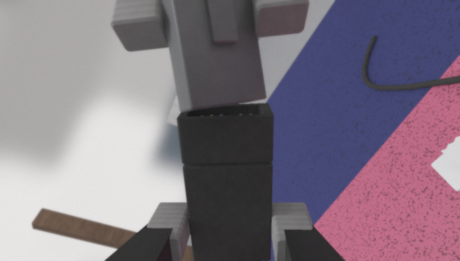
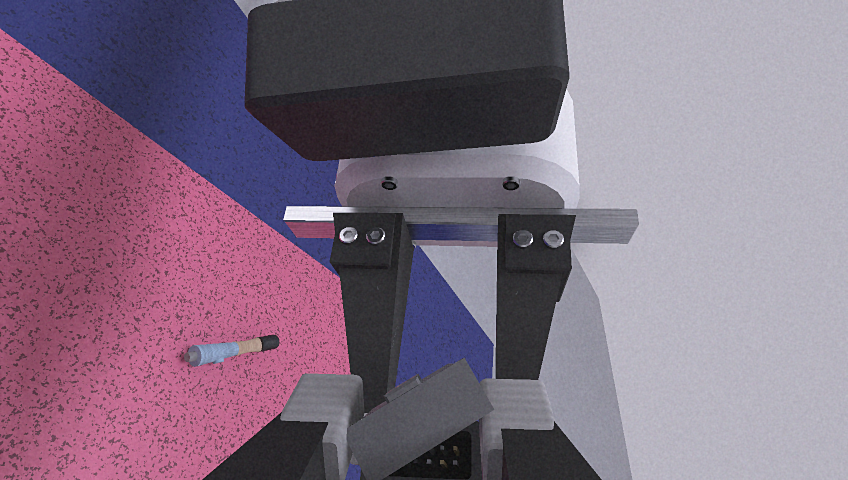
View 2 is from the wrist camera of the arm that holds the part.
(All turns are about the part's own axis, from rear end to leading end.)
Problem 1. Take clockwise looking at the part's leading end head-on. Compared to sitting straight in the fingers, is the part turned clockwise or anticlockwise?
clockwise

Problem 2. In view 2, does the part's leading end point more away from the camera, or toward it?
away

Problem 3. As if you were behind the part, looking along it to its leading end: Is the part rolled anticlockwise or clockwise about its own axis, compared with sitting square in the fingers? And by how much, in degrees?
anticlockwise, 31°
